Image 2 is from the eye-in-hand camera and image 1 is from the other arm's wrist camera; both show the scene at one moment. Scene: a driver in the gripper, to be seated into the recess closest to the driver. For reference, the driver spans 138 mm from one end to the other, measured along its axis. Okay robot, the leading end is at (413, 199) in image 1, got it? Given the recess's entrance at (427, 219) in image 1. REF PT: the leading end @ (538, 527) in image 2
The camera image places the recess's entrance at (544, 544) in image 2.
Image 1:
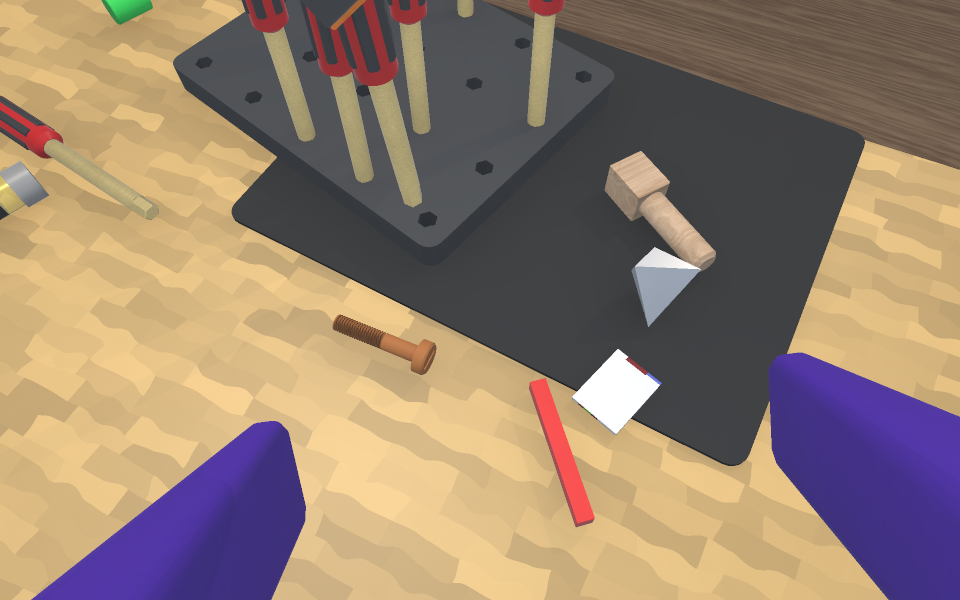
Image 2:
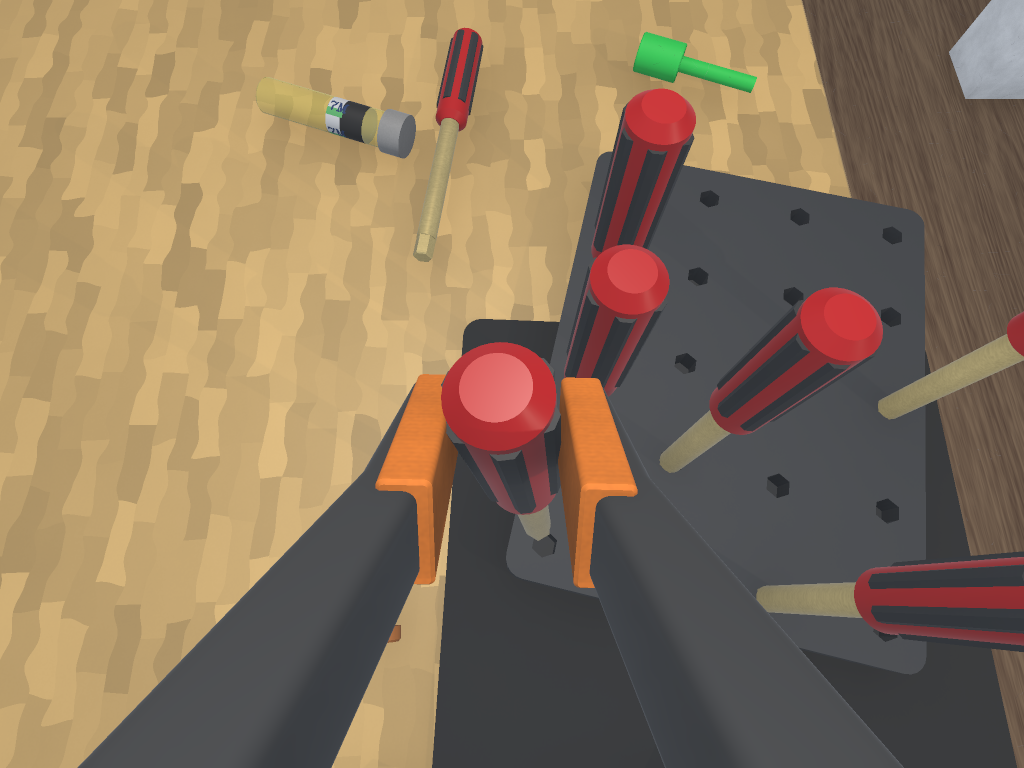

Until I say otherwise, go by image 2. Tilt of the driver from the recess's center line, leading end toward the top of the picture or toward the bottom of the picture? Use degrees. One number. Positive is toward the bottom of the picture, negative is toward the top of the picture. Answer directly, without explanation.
+1
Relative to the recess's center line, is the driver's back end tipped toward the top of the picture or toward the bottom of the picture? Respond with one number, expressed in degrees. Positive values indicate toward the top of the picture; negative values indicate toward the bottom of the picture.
+1
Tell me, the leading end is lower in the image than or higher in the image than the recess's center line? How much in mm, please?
4.3 mm higher
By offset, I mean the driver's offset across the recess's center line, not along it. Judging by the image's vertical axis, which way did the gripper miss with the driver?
Up
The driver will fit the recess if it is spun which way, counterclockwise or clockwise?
clockwise
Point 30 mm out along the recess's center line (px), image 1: (422, 178)
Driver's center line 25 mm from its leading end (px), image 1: (403, 166)
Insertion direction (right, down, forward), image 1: [0.02, 0.50, 0.86]
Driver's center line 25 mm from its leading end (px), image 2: (534, 516)
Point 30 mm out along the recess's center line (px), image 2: (550, 536)
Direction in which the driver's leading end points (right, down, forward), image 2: [0.08, 0.36, 0.93]
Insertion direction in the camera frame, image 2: [-0.01, 0.34, 0.94]
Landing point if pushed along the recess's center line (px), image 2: (535, 532)
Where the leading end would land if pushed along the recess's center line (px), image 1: (416, 221)
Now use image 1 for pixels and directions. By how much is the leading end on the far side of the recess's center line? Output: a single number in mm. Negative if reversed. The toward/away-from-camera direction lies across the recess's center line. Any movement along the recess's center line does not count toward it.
-0.1
